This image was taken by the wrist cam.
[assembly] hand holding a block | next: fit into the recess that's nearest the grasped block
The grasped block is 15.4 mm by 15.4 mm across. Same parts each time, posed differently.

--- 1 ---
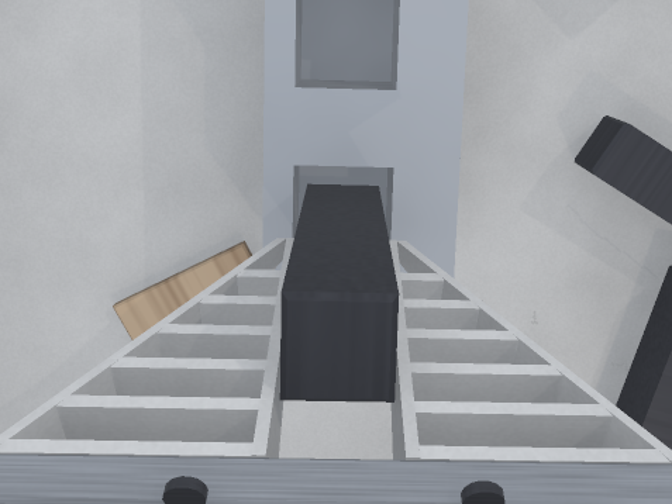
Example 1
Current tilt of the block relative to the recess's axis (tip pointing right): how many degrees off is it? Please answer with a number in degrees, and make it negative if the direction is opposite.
0

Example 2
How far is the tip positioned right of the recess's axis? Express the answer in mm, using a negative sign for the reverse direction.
0.0

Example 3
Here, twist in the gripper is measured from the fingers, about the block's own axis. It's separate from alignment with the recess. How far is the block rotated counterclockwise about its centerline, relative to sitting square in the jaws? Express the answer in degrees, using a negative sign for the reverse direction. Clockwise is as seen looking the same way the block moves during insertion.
0
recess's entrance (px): (342, 214)
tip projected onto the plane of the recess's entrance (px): (342, 214)
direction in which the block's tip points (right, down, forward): [-0.02, -0.15, 0.99]

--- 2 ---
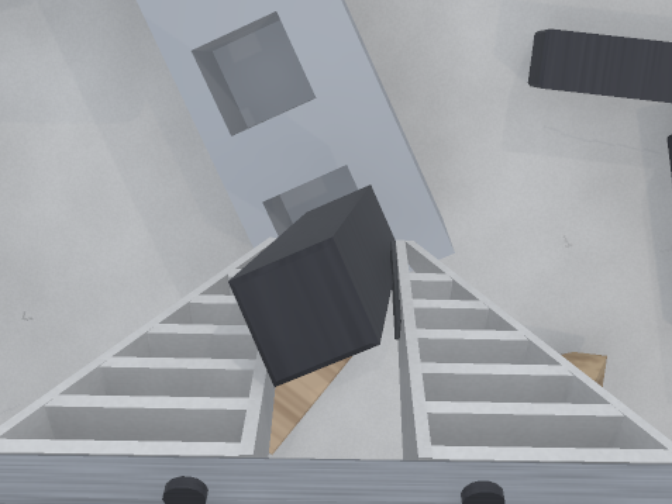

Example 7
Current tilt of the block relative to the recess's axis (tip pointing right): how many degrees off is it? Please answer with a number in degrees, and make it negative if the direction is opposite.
4

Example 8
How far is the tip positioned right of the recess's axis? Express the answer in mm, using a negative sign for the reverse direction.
7.5

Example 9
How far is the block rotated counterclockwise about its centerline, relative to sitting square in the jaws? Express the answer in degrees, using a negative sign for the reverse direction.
25
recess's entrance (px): (323, 225)
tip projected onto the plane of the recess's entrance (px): (355, 217)
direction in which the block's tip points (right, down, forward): [0.10, -0.03, 0.99]

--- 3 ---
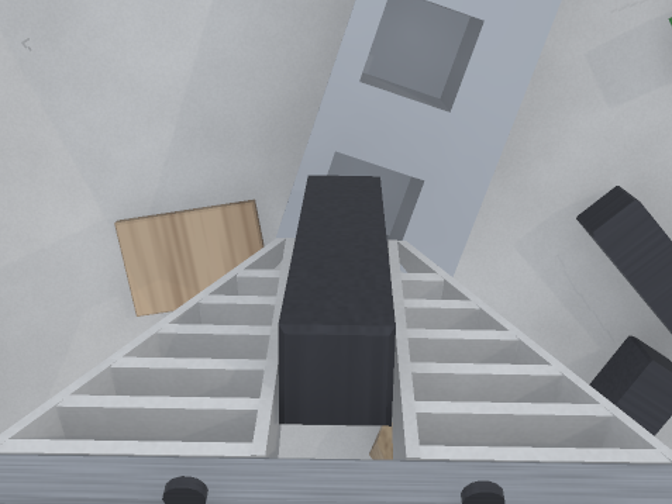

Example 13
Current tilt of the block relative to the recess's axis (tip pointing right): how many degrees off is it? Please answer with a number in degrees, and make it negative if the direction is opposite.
0

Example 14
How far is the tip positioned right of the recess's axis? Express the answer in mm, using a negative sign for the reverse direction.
-4.8

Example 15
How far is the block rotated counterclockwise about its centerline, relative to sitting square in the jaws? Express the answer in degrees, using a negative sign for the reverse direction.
0
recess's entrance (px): (364, 209)
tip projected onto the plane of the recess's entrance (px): (344, 192)
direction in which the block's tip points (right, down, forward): [-0.01, -0.26, 0.97]

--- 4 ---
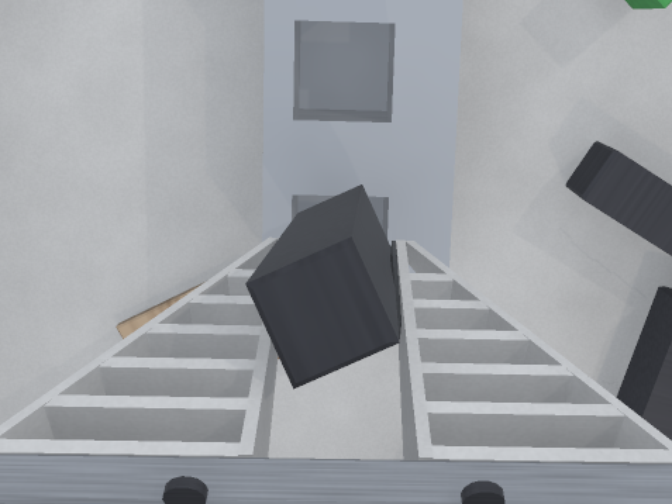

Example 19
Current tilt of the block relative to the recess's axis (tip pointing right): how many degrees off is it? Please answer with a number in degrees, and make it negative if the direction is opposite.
3

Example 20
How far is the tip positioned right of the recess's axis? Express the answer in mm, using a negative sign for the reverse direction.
1.1

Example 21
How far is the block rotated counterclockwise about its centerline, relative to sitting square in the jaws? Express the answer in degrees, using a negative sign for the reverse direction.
26
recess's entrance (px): (339, 242)
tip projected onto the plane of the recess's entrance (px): (344, 220)
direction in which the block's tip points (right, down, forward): [0.03, -0.03, 1.00]
